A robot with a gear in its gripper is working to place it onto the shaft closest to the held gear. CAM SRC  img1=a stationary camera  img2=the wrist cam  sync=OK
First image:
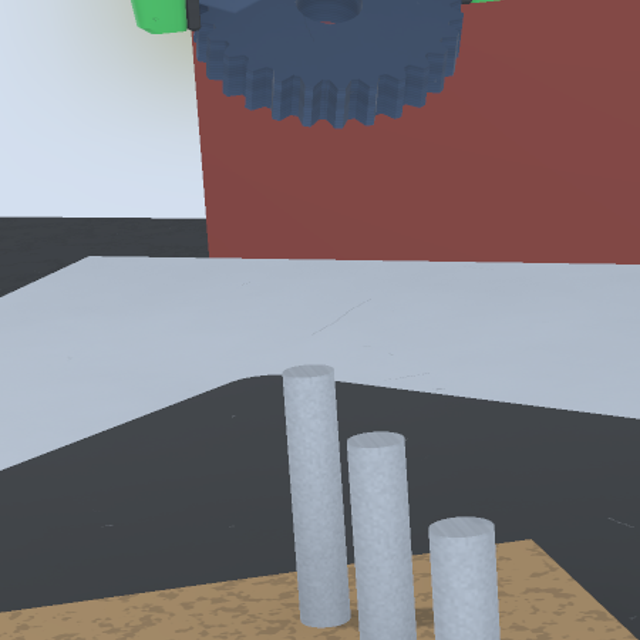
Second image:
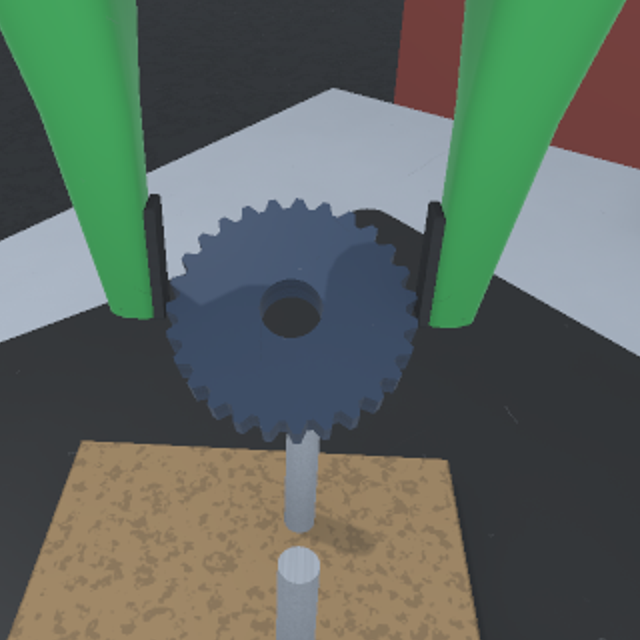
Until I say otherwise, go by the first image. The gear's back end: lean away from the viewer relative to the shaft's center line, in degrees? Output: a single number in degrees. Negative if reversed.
-31.7
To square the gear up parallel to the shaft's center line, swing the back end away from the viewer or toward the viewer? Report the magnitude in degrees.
Away, 31.7°
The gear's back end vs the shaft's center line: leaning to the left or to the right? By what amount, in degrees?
Right, 6.5°
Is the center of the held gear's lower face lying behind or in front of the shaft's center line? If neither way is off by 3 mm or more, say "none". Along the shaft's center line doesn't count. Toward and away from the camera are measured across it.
none
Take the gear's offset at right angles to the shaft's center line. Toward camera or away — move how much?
1.6 mm toward the camera.
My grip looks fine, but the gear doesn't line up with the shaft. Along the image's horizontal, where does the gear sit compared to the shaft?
To the left of it.
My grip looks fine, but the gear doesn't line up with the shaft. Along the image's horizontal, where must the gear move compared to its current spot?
To the right of it.
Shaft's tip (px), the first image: (375, 439)
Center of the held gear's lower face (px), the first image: (326, 42)
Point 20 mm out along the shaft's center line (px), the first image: (367, 314)
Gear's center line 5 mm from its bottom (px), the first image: (328, 15)
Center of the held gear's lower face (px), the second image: (291, 324)
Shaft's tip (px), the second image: (298, 564)
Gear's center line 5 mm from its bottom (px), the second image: (291, 313)
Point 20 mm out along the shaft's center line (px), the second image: (301, 502)
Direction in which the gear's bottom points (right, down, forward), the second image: [0.03, 0.40, 0.92]
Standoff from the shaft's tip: 61.6 mm
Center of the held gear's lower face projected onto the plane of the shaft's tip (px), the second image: (284, 553)
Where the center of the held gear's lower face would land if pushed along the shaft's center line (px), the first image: (352, 438)
